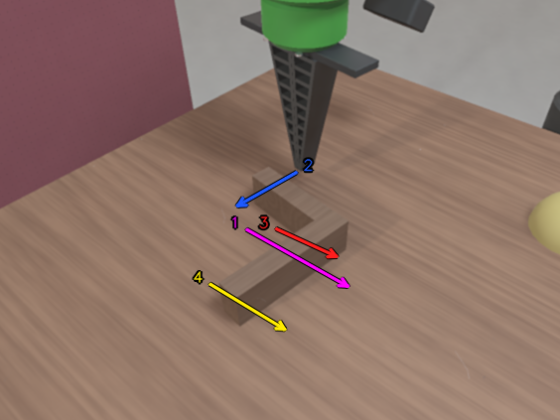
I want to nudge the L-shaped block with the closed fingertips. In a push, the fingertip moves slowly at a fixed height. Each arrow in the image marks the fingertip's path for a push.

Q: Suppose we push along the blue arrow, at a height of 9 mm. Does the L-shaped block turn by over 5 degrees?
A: Yes.
